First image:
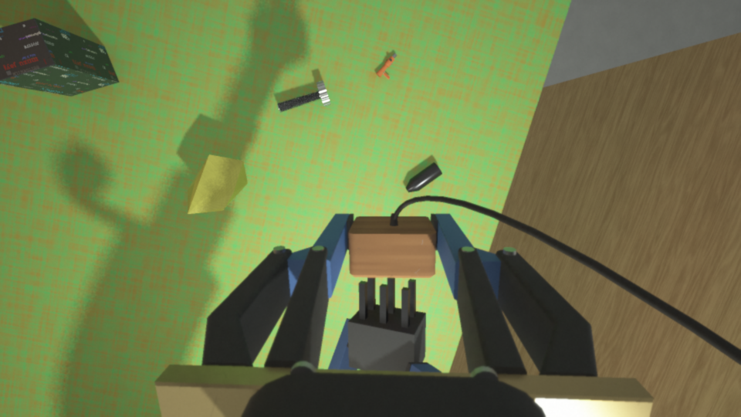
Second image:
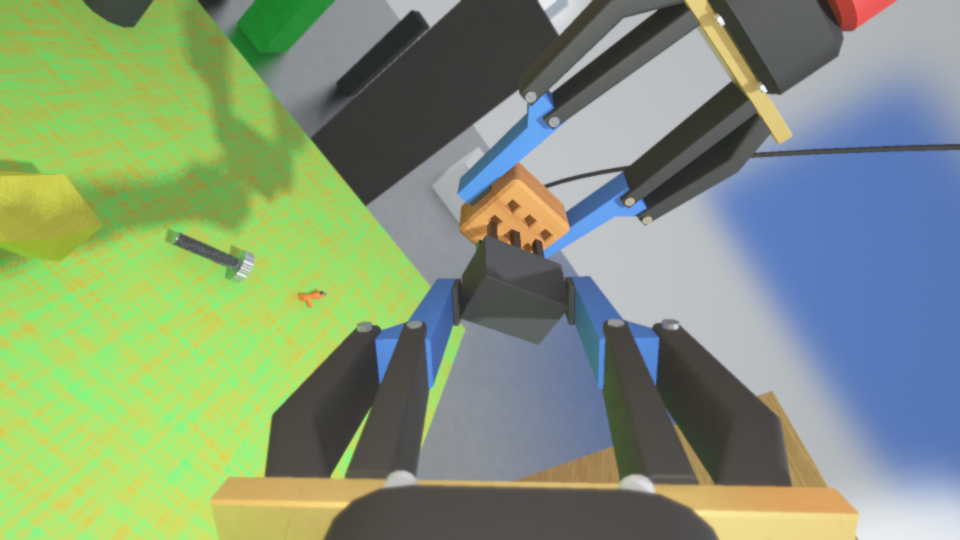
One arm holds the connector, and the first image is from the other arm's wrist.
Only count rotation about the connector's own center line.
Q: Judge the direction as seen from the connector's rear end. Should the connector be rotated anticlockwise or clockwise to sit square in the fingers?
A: anticlockwise
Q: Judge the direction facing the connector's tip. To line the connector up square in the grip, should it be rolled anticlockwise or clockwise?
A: clockwise
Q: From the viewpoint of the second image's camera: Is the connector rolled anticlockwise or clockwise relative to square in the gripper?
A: clockwise
